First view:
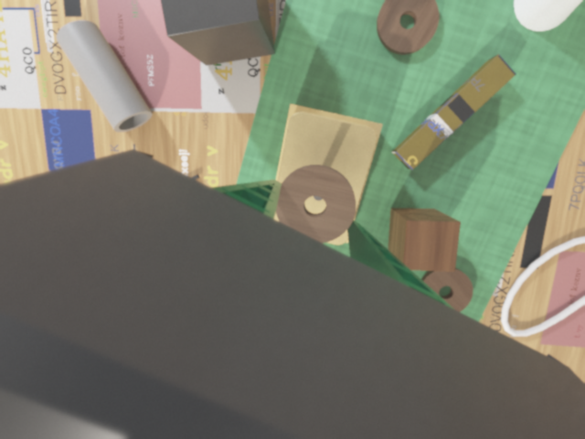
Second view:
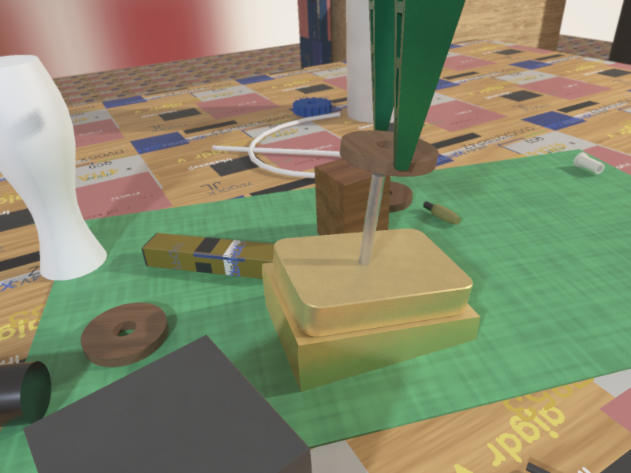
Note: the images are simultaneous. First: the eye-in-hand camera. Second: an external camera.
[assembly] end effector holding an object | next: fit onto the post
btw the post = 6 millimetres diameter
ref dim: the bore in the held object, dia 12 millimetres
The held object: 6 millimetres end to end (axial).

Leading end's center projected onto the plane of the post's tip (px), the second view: (384,174)
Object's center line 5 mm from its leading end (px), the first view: (315,206)

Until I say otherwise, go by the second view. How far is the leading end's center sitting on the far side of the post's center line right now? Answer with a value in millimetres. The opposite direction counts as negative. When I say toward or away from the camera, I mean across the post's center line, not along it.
0.5

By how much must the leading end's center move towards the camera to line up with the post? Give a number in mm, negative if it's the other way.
0.5
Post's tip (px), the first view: (318,195)
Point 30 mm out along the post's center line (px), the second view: (389,108)
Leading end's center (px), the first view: (315,203)

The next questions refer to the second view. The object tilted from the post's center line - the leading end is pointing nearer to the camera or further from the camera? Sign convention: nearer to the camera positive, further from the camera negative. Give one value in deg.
0
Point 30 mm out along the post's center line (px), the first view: (316,212)
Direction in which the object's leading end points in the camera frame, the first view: [0.11, -0.34, 0.93]
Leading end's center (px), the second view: (387,158)

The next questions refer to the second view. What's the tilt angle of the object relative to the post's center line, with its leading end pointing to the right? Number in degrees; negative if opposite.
0
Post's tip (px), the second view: (378,174)
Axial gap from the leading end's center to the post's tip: 7.8 mm
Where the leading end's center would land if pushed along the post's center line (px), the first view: (316,199)
